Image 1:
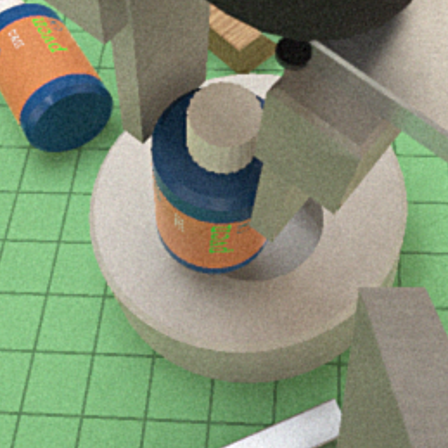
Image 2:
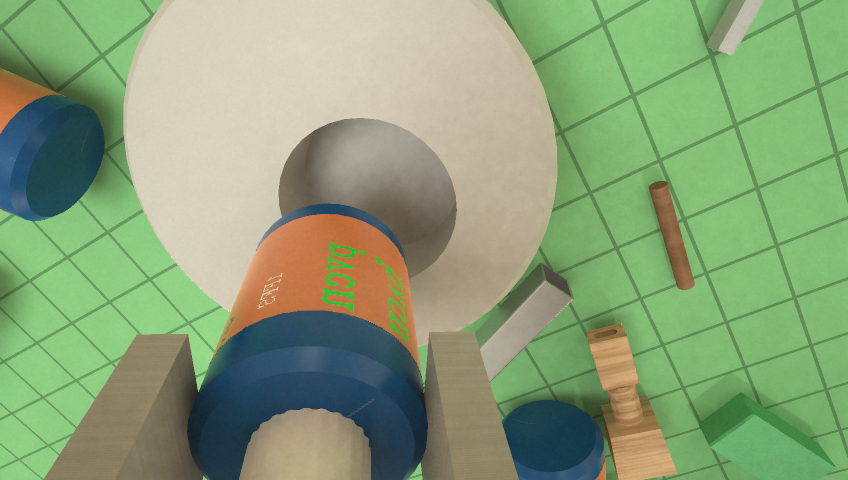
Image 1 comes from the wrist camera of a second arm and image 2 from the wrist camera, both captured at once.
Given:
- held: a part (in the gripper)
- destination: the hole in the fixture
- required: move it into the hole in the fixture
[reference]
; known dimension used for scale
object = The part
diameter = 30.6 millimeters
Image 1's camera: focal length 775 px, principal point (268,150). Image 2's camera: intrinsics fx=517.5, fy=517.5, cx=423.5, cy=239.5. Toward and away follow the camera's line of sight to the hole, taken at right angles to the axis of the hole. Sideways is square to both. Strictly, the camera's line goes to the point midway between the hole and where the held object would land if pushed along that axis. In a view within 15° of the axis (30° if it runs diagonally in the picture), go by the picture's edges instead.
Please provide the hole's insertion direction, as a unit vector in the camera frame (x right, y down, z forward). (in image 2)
[0.09, -0.44, 0.89]
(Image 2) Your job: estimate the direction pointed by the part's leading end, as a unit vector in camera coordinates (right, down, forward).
[-0.10, -0.45, 0.89]
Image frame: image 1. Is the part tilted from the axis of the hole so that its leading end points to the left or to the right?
left
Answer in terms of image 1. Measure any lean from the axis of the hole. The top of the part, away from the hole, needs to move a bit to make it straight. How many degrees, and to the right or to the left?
7.4° to the left
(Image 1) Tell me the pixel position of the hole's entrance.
(255,218)
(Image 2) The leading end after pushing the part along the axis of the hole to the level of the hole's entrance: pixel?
(341,249)
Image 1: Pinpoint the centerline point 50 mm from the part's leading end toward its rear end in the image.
(223,133)
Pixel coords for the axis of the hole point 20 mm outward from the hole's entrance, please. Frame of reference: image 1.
(251,181)
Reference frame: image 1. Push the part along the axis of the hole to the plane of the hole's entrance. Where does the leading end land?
(217,235)
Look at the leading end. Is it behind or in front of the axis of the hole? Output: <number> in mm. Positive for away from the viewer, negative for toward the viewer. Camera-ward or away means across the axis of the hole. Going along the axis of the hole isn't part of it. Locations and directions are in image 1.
-3
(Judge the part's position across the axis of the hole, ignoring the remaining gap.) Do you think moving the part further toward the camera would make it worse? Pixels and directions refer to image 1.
Yes
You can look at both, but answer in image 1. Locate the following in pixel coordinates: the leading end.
(213,221)
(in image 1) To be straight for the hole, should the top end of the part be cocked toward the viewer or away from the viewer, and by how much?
Away from the viewer, 8.0°
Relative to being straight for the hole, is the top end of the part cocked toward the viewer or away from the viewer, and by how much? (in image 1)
Toward the viewer, 8.0°
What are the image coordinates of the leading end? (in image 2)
(332,268)
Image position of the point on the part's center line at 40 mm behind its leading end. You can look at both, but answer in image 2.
(314,413)
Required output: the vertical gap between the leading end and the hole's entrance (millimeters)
8 mm
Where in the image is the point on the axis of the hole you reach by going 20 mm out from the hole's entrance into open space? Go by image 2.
(345,252)
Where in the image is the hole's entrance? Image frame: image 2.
(366,208)
